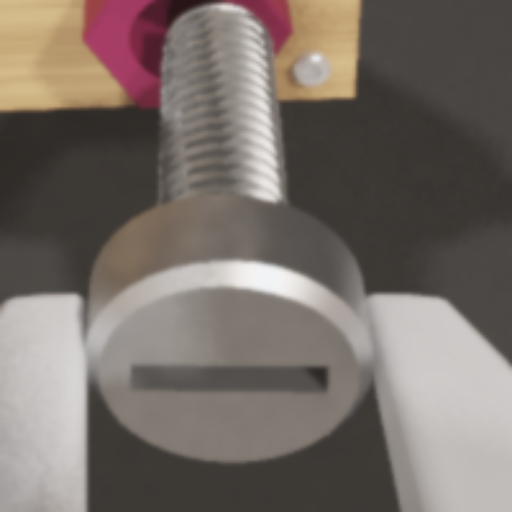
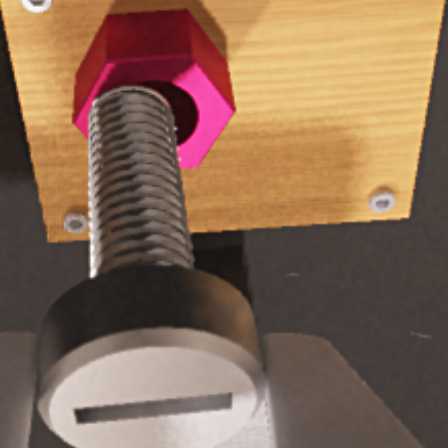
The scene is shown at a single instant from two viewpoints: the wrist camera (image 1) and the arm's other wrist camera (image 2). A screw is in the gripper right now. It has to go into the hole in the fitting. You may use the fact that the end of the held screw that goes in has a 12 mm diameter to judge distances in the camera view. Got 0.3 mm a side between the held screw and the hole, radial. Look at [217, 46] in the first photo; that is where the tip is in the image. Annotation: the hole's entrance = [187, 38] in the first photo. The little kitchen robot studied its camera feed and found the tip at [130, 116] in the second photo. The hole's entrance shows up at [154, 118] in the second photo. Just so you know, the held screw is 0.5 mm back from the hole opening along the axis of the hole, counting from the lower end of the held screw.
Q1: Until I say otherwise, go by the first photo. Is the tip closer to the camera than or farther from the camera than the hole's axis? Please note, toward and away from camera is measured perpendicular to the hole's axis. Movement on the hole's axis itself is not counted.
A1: Farther
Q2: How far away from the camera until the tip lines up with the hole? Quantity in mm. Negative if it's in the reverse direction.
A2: -1.0
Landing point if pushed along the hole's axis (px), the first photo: [217, 43]
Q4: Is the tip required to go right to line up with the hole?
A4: No
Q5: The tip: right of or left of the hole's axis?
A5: Right
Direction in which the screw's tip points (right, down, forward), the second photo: [-0.07, -0.66, 0.75]
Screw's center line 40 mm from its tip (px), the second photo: [149, 362]
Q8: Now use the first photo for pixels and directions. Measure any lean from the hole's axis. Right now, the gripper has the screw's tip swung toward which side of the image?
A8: Right
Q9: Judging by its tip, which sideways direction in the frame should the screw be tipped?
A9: Left
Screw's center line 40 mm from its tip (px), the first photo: [226, 326]
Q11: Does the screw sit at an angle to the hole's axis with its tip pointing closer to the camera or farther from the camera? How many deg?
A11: Farther, 3°
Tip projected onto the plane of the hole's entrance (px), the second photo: [130, 114]
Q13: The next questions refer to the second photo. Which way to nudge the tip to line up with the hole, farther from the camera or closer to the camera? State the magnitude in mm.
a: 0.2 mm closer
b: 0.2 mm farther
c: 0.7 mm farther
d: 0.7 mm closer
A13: c
